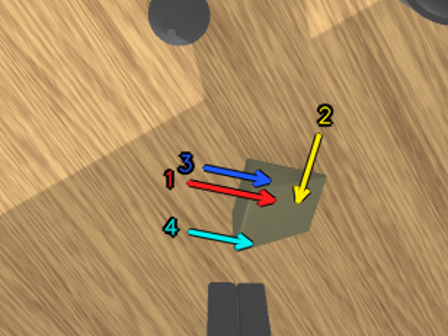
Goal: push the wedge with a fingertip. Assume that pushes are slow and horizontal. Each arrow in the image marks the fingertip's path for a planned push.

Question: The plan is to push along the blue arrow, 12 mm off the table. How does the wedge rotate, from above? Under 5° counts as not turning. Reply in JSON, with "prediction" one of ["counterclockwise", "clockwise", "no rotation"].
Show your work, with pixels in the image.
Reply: The push goes from (205, 167) to (267, 180).
In the image, it goes mostly right.
The center of mass is at (269, 203). Projected to the push's height, it's at (268, 199).
The push's line passes above the center of mass.
Pushing right, above the center of mass, turns it clockwise.
Answer: {"prediction": "clockwise"}
